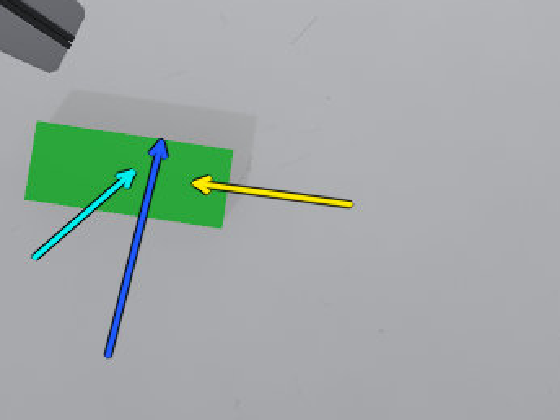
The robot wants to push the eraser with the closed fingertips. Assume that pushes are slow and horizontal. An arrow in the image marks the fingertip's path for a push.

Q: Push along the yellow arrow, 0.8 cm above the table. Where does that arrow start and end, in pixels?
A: From (349, 204) to (195, 183)

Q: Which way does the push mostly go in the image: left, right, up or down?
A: left

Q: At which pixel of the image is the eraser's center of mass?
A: (130, 175)

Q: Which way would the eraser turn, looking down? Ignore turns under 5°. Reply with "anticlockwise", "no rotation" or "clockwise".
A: no rotation
